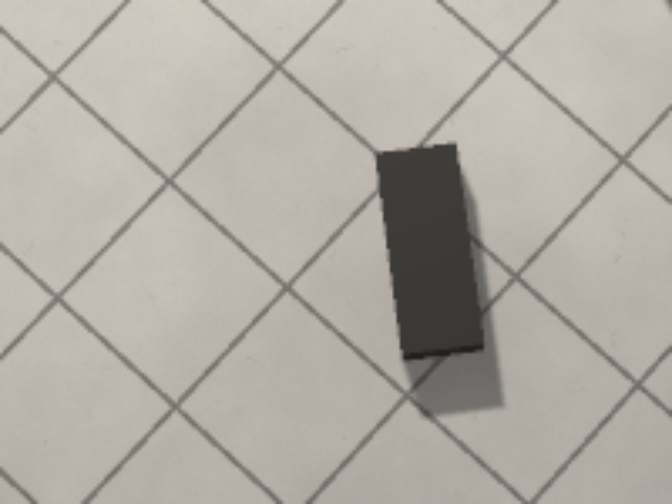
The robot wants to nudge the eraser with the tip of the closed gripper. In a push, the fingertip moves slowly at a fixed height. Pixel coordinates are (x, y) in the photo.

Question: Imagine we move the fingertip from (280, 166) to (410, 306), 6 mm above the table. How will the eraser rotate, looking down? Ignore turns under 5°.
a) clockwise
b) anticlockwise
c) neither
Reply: b
